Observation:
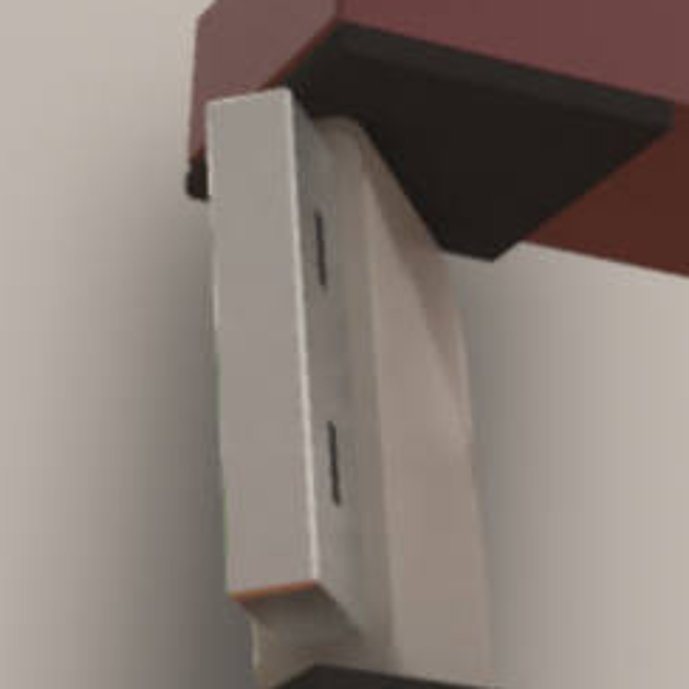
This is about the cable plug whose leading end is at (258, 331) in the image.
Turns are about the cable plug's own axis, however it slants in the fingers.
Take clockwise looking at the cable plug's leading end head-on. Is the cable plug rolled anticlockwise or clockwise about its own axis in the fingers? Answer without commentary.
anticlockwise
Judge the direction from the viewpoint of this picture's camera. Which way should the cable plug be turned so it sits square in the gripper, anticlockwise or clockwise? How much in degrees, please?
clockwise, 6°
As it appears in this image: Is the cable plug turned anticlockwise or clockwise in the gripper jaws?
anticlockwise
